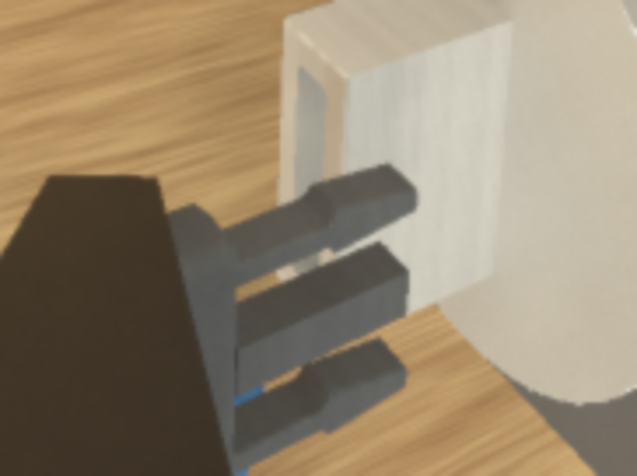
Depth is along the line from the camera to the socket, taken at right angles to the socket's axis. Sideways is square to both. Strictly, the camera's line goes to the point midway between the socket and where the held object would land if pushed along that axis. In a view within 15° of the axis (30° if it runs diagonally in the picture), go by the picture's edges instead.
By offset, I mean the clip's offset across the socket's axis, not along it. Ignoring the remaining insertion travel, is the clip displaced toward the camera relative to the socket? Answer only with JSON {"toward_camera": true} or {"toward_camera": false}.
{"toward_camera": true}

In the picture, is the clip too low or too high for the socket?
It's too low in the picture.

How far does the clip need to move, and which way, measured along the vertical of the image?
11 mm toward the top

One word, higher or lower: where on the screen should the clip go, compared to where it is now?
higher
